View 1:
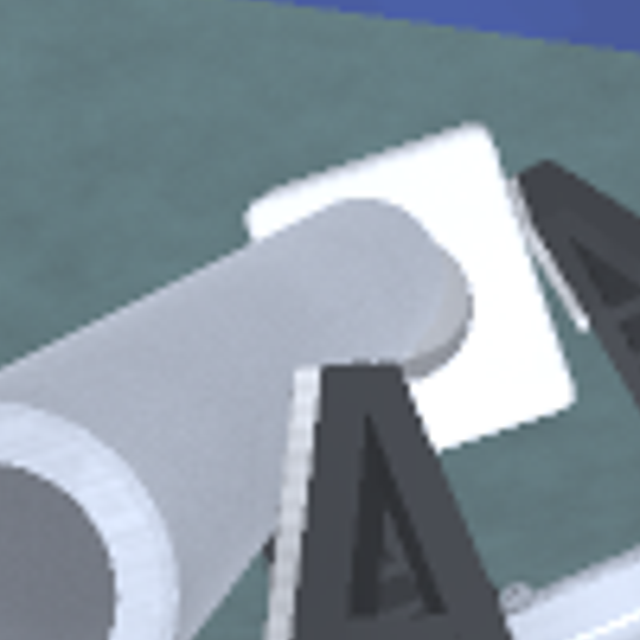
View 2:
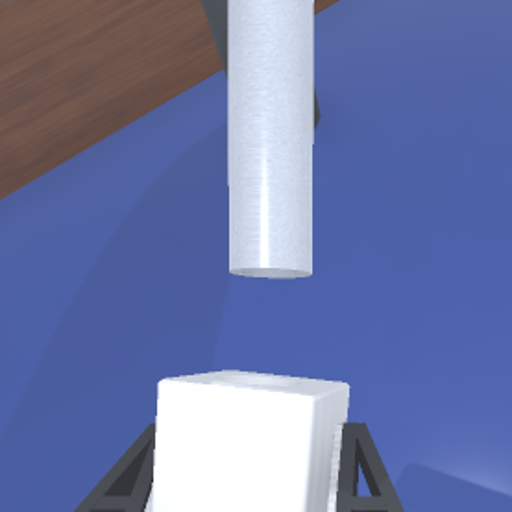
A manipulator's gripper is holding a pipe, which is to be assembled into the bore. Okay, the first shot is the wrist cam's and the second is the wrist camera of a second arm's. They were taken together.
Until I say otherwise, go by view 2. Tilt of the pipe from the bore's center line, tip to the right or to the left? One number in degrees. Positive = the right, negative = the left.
+4.1
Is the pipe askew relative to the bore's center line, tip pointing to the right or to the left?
Right
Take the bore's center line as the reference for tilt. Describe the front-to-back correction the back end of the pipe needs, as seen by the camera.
Leaning toward the camera
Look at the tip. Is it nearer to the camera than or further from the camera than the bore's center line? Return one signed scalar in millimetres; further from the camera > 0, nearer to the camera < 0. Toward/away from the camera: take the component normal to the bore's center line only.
+6.2
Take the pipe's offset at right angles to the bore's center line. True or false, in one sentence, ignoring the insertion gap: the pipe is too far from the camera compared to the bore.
True, it is too far from the camera.
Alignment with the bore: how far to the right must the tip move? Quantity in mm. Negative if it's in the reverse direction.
-1.1
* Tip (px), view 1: (362, 279)
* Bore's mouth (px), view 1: (396, 307)
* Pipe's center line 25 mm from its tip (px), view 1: (328, 308)
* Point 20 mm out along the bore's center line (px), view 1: (390, 328)
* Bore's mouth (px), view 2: (257, 380)
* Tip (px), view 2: (271, 273)
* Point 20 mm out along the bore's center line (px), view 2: (264, 283)
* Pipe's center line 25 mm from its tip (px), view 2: (271, 153)
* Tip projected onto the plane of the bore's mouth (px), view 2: (263, 377)
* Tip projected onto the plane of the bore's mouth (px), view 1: (371, 260)
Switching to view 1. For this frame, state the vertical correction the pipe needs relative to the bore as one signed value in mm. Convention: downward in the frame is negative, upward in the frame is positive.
-5.6 mm
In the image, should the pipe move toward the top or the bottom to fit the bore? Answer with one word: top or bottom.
bottom
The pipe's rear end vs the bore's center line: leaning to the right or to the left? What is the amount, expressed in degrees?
Left, 4.9 degrees
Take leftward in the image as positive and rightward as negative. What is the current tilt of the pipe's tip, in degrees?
-4.9°
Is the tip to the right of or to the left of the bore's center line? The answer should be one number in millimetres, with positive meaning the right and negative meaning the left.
-2.9
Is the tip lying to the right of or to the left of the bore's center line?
Left
